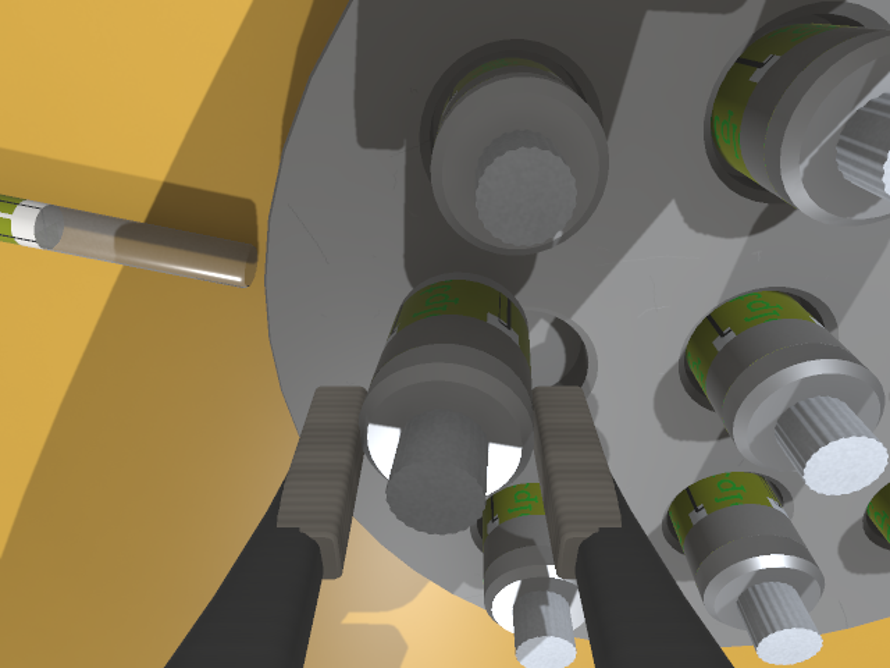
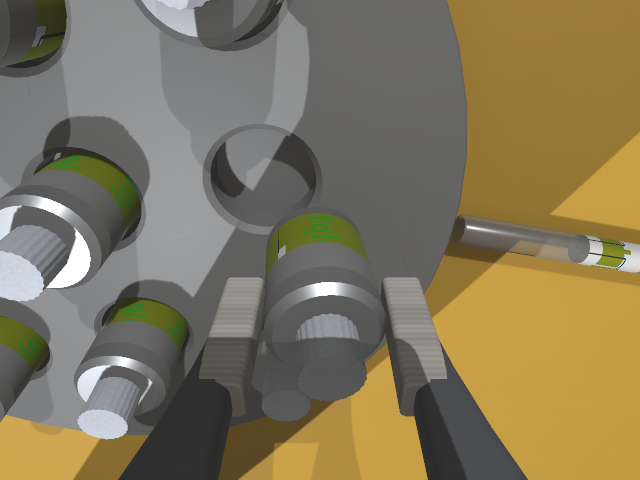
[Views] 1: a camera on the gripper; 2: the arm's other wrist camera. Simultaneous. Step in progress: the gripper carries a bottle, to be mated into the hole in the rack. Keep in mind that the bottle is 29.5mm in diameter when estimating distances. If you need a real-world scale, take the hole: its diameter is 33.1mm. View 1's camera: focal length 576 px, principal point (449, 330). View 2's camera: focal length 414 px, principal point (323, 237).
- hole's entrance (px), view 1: (523, 372)
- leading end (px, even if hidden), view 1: (461, 329)
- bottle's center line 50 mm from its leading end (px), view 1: (436, 493)
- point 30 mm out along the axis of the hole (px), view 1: (534, 454)
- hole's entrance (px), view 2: (263, 183)
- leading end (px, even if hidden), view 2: (313, 245)
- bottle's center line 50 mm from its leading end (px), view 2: (331, 374)
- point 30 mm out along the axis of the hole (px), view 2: (252, 232)
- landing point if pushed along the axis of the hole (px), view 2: (313, 230)
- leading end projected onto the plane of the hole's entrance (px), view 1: (462, 310)
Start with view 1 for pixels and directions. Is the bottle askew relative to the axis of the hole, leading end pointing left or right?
right
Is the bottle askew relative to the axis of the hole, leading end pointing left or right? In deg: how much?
right, 3.4°
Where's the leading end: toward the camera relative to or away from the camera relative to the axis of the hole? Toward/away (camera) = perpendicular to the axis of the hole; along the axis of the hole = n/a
toward
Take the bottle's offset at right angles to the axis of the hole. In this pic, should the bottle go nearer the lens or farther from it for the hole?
Farther
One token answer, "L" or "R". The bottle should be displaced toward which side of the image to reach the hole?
R
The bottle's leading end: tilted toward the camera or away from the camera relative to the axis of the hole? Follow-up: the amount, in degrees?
away, 1.3°
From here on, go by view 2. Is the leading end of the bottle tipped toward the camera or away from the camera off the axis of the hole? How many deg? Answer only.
toward, 0.6°
